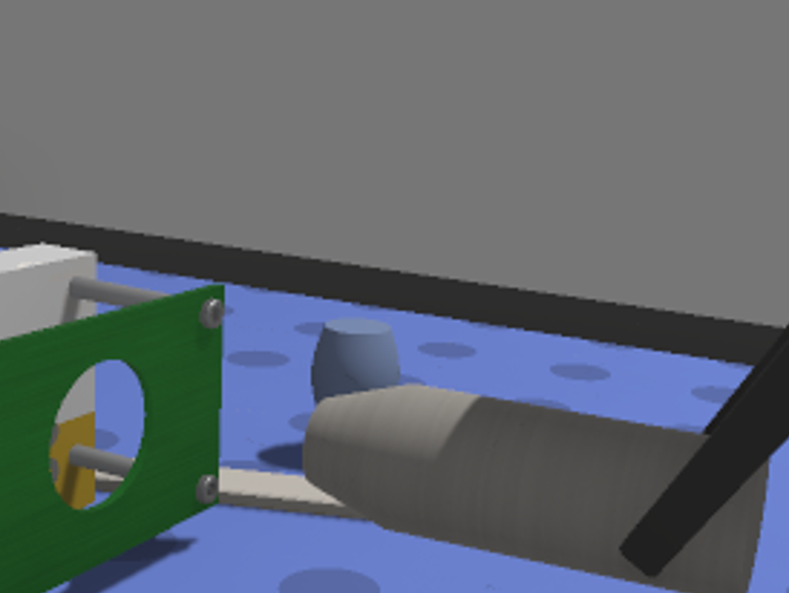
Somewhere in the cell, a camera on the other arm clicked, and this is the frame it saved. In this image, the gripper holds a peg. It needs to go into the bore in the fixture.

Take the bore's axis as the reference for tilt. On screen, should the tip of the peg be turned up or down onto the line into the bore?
up
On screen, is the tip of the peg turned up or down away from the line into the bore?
down
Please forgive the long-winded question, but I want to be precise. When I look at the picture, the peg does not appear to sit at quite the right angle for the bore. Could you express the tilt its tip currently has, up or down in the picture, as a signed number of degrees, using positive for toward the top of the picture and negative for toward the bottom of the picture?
-2°
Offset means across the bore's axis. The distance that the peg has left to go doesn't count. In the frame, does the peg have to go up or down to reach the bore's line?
It has to go down in the frame.
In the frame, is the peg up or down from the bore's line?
It's up from the line in the frame.
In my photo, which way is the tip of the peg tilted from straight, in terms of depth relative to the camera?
Toward the camera
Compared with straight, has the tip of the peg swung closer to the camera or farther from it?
closer
